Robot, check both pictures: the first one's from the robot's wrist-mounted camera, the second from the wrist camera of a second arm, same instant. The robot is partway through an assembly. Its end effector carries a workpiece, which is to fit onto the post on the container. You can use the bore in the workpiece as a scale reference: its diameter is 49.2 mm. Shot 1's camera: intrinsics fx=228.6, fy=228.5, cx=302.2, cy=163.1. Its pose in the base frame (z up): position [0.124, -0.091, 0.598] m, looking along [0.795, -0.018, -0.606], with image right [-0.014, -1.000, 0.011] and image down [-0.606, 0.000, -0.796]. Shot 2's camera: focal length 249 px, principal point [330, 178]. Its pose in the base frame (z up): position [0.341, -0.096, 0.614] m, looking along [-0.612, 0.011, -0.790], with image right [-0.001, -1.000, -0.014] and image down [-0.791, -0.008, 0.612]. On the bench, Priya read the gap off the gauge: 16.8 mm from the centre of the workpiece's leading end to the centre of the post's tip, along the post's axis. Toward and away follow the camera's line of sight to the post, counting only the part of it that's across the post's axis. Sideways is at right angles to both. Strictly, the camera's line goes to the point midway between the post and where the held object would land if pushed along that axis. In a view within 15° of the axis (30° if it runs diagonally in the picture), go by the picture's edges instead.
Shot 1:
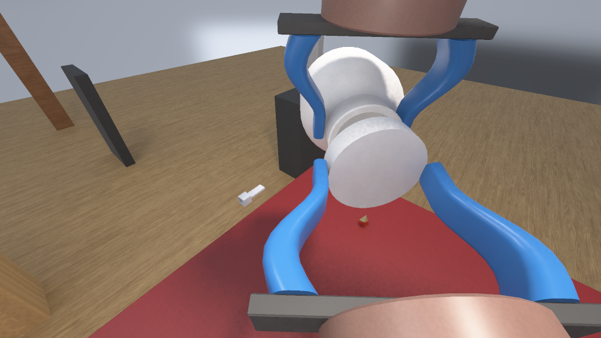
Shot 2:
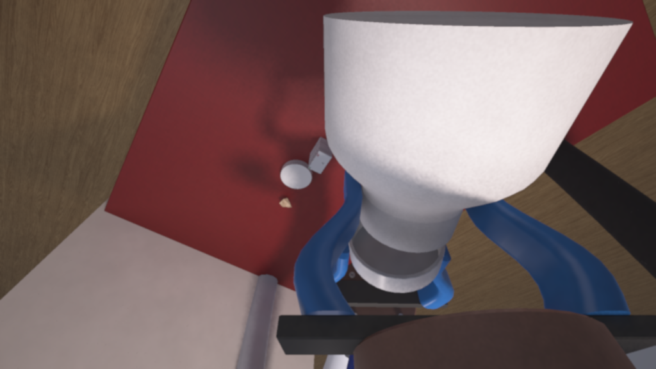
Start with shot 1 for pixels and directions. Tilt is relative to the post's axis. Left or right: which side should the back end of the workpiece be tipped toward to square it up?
Left
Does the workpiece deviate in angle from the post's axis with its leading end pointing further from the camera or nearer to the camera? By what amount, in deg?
5° nearer
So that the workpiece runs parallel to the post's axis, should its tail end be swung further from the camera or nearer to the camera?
nearer
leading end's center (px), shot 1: [368, 158]
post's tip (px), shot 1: [366, 141]
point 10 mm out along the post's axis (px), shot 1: [370, 149]
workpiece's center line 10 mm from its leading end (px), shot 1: [375, 169]
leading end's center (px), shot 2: [394, 235]
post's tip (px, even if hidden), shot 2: [404, 216]
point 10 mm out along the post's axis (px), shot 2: [401, 229]
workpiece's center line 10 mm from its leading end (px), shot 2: [394, 246]
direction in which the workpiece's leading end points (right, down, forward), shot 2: [-0.11, -0.78, -0.61]
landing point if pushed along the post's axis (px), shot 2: [399, 213]
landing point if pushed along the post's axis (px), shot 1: [362, 144]
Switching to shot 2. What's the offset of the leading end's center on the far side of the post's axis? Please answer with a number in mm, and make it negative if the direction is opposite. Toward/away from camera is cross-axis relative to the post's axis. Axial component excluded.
1.0
